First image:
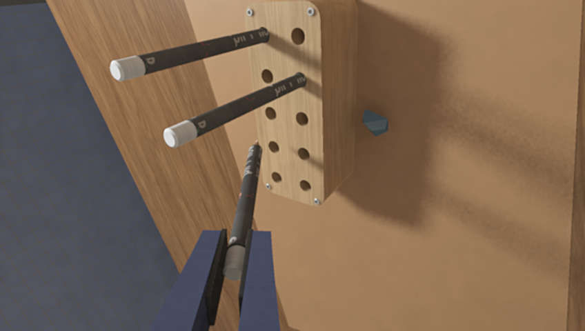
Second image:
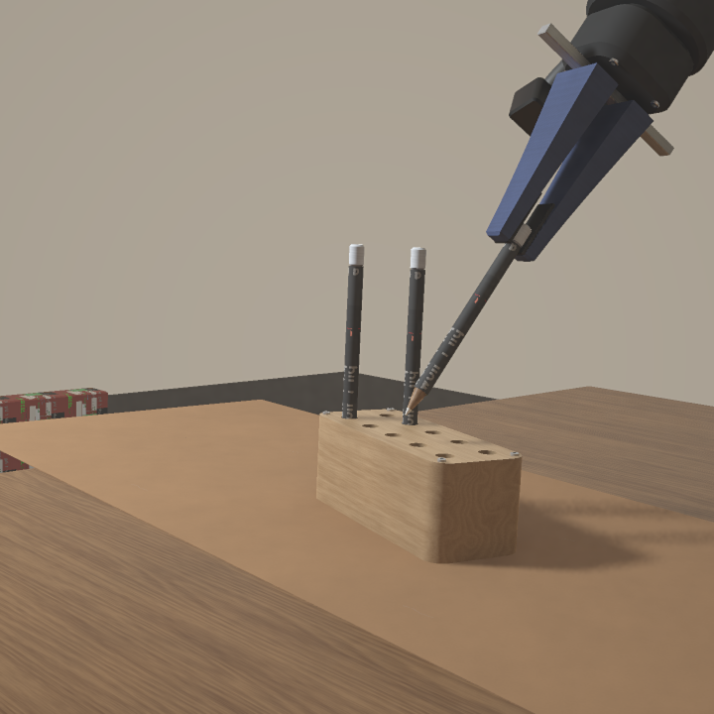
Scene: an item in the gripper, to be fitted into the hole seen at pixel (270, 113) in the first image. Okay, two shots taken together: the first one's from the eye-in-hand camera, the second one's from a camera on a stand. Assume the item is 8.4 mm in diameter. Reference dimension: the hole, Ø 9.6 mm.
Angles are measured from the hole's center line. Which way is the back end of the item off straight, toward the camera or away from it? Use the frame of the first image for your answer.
Toward the camera, by 30°.
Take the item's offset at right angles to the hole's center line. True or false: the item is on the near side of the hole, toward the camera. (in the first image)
False
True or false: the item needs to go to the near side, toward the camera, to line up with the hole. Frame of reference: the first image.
True
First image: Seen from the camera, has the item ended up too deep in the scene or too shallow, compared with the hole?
Too deep
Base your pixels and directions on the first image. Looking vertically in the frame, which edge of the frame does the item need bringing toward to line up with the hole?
The top edge
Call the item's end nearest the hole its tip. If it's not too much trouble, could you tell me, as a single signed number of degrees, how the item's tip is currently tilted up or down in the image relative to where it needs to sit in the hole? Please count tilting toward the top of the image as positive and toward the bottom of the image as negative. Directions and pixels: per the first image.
+17°
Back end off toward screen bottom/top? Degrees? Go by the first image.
Toward screen bottom, 17°
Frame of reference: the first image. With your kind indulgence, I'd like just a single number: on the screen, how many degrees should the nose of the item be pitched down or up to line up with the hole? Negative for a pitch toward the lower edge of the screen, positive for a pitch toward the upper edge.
-17°
